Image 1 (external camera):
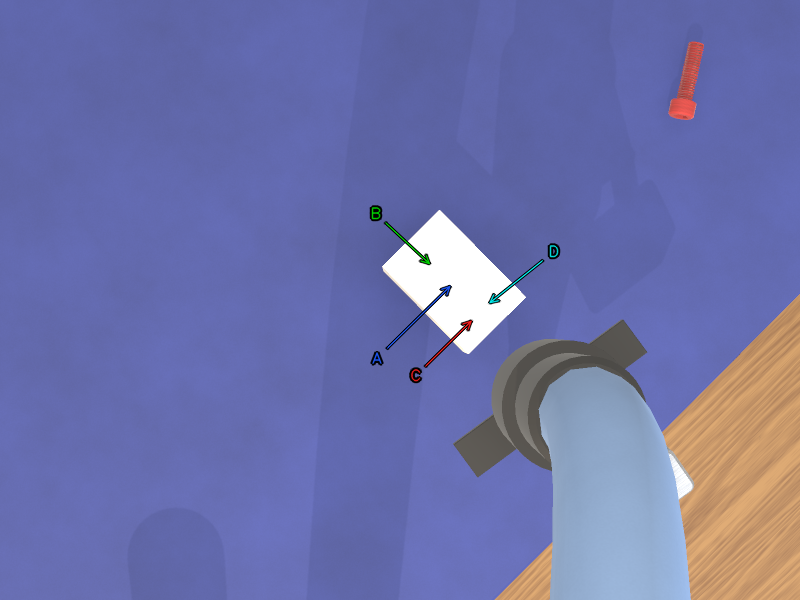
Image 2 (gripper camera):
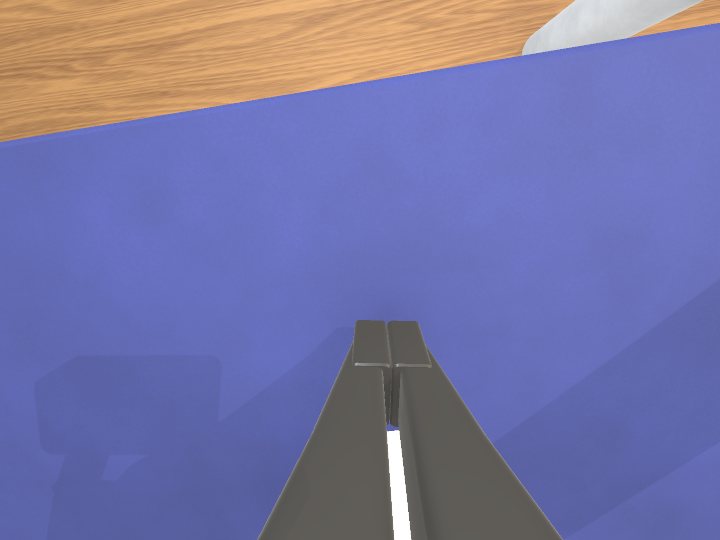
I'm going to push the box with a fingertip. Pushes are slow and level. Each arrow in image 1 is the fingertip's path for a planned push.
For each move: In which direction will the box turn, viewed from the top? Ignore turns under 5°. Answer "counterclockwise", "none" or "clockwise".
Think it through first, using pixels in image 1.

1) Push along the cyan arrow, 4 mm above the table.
Center of mass: (451, 283)
Path: (542, 260) to (490, 302)
Looking along the push, its line passes 24 mm left of the center of mass.
Pushing on the left turns it clockwise.
Answer: clockwise
